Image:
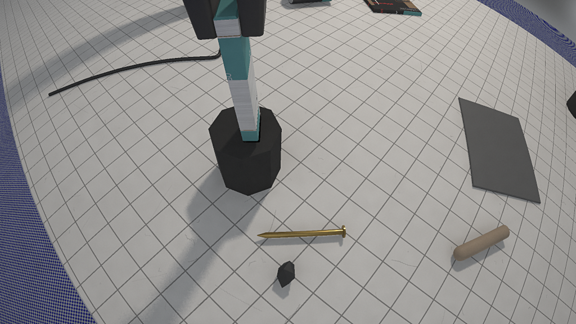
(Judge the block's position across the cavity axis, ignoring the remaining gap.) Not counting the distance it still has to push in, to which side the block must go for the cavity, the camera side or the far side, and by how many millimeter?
To the far side, 1.9 mm.
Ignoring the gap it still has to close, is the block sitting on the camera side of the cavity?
Yes
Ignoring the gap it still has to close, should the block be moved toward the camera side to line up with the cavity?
No
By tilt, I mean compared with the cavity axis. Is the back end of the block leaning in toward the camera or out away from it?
toward
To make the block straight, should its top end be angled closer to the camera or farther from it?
It should be angled farther from the camera.
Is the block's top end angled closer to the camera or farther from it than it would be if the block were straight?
It's angled closer to the camera.
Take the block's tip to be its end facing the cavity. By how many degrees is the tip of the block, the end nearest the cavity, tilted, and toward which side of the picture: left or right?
3° to the right
